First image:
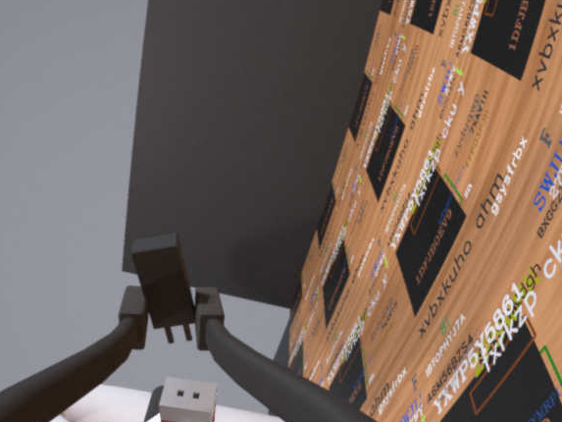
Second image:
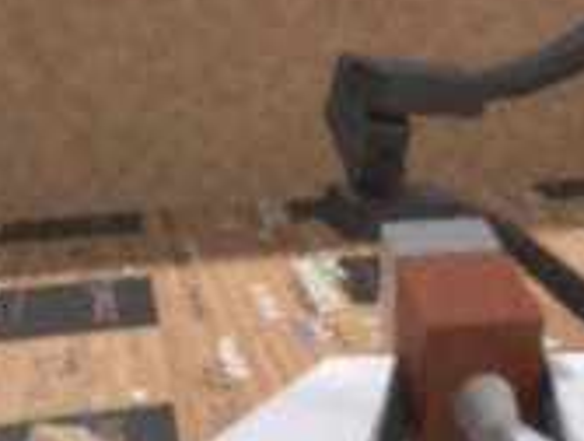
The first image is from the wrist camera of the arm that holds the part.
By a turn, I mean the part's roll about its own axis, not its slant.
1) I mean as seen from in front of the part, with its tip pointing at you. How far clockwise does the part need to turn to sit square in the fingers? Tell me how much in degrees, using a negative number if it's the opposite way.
0.8

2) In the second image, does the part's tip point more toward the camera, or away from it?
toward

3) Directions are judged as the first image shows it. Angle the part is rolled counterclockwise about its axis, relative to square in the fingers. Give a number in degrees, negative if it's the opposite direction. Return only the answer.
-0.8
